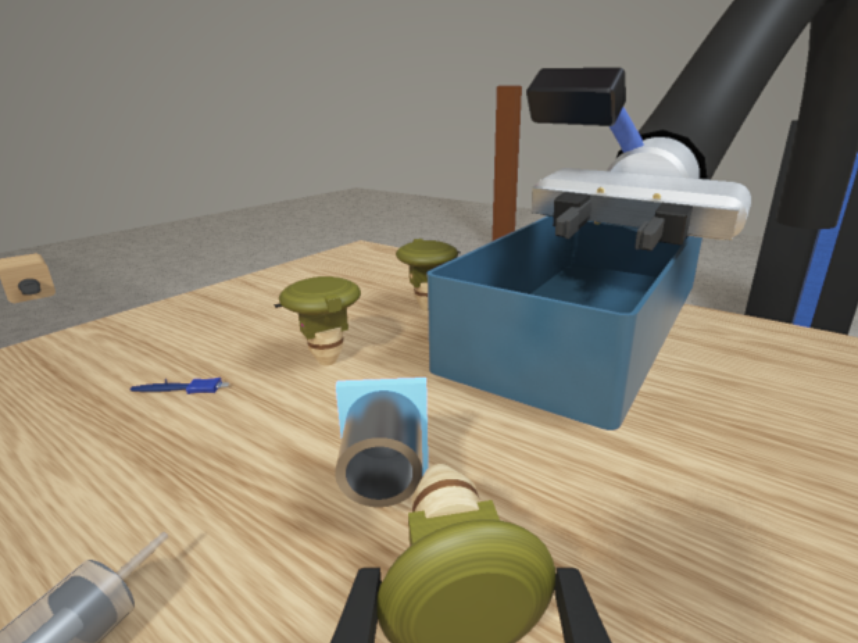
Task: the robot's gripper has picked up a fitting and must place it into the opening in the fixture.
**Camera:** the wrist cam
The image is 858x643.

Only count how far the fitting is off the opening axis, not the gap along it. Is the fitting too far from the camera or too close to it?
Too close to the camera, by 1 mm.
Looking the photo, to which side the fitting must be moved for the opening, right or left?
Left
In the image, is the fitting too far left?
No
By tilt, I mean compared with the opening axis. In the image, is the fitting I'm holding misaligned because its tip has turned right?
No
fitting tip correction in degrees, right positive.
7.2
